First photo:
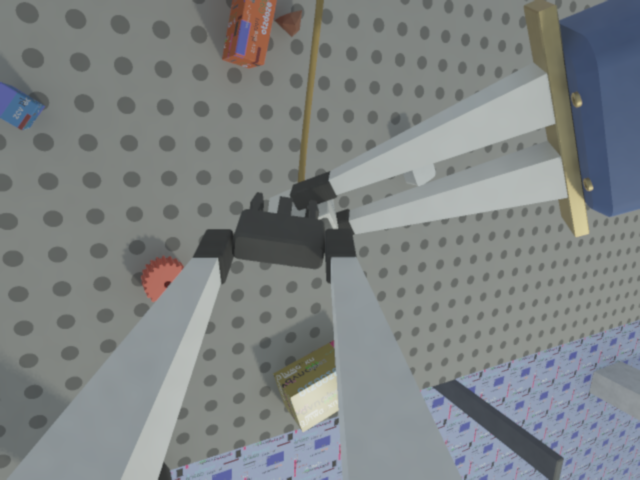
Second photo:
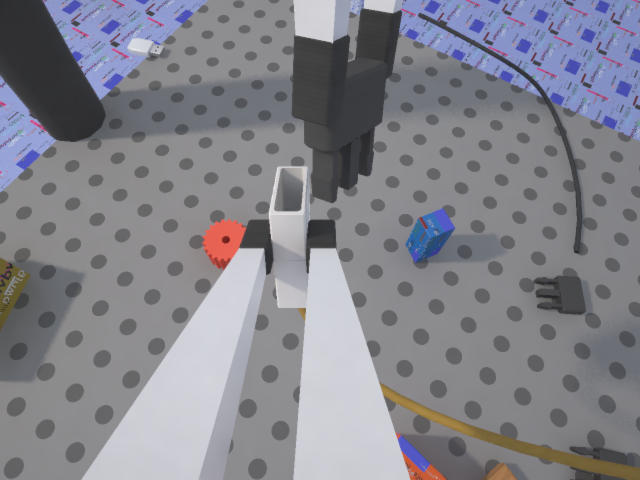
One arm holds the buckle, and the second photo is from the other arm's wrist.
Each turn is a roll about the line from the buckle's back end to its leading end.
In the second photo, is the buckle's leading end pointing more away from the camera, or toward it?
Away
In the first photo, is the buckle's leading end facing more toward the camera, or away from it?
Away
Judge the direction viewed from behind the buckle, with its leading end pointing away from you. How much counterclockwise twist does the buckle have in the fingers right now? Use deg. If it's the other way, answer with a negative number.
-9
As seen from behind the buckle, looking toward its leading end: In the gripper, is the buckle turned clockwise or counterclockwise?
Clockwise
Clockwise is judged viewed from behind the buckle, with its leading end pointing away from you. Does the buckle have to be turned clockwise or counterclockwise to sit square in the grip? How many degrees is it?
Counterclockwise, 9 deg
